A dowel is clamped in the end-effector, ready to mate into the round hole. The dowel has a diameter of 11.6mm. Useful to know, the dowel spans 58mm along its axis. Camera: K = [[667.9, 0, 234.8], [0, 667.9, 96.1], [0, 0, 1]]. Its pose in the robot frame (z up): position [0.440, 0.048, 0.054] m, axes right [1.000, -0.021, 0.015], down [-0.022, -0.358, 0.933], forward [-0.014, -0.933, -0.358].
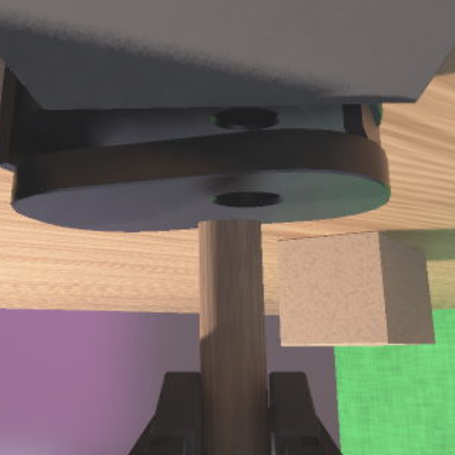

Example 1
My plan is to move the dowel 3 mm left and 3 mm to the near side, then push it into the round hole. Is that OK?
Not yet. That move goes the wrong way. Tilt the dowel's rear end 5 degrees to the near side, pivoting on its tip. Move the dowel 3 mm right and 3 mm to the near side. Then push it straight in.
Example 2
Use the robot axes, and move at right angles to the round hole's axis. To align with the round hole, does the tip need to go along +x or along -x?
+x
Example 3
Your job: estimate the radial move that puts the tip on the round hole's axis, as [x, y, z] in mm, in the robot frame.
[3.5, 3.2, 0.0]
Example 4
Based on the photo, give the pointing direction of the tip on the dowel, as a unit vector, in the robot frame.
[-0.01, 0.09, -1.00]
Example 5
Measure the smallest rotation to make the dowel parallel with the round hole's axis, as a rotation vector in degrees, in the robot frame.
[-5, -1, 0]
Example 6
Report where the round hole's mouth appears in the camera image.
[248, 199]
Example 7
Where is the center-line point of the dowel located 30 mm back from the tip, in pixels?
[234, 398]
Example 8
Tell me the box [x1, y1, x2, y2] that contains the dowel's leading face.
[198, 219, 260, 225]
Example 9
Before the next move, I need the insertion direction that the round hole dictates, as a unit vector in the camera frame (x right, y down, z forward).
[-0.02, -0.93, 0.36]
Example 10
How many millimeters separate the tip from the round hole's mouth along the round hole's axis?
3 mm
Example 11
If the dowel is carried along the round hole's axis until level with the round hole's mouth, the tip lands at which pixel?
[229, 203]
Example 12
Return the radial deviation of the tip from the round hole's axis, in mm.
5 mm
